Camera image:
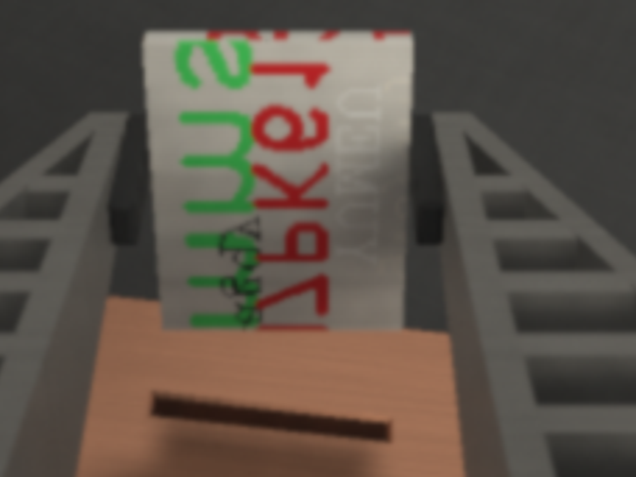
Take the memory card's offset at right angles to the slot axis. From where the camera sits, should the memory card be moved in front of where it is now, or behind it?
in front

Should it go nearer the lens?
Yes

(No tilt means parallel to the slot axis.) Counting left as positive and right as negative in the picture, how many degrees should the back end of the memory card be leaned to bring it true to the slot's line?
-5.5°

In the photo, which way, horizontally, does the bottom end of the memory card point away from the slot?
Right

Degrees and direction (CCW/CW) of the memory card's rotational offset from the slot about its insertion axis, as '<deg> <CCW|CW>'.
3.5 CCW

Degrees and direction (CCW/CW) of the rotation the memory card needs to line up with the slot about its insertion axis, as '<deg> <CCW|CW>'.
3.5 CW

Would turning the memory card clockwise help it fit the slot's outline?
Yes.

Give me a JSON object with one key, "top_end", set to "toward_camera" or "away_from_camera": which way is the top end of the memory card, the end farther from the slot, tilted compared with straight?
{"top_end": "away_from_camera"}
